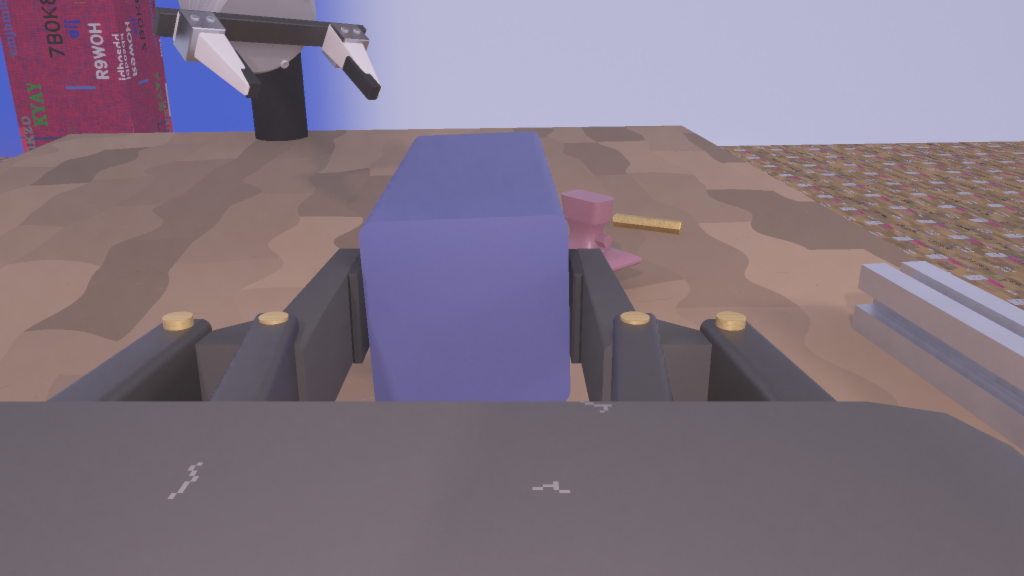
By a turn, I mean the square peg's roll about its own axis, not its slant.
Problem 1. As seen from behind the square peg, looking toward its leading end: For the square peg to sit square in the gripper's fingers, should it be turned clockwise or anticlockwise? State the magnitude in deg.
clockwise, 2°

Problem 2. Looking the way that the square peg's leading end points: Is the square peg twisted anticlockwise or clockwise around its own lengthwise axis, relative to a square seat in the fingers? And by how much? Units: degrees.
anticlockwise, 2°
